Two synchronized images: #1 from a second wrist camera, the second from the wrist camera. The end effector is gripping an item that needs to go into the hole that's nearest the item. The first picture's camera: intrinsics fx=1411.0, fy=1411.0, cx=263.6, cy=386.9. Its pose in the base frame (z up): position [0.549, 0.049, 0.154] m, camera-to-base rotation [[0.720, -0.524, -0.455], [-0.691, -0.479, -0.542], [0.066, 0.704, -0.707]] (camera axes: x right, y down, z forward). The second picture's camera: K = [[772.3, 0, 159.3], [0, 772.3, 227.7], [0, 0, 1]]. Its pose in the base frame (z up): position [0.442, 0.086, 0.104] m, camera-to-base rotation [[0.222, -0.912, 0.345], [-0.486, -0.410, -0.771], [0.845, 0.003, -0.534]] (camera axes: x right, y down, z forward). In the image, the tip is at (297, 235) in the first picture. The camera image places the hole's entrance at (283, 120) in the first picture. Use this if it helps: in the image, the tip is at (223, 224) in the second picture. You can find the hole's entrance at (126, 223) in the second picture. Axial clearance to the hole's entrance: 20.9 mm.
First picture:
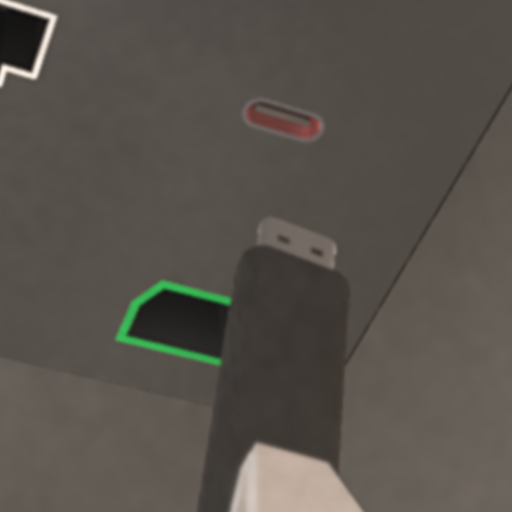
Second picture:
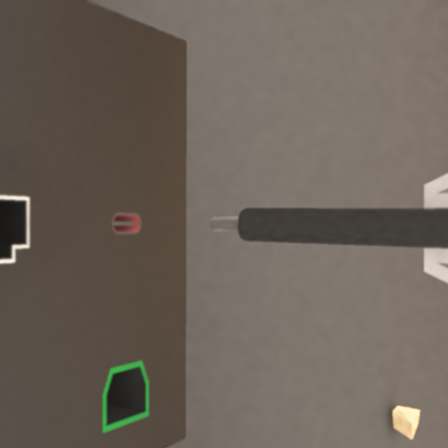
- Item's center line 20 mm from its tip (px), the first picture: (283, 362)
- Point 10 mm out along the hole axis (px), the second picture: (171, 223)
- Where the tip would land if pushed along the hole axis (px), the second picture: (126, 224)
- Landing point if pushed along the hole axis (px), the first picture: (282, 120)
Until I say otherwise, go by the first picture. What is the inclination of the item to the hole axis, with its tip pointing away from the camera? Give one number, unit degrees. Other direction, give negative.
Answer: 3.5
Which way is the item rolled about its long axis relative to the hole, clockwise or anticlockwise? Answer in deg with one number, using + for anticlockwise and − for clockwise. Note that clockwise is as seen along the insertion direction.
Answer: 0.0
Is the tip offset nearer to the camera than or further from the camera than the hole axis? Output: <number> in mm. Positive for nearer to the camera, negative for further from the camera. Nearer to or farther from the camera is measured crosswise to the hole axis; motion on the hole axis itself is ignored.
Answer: 0
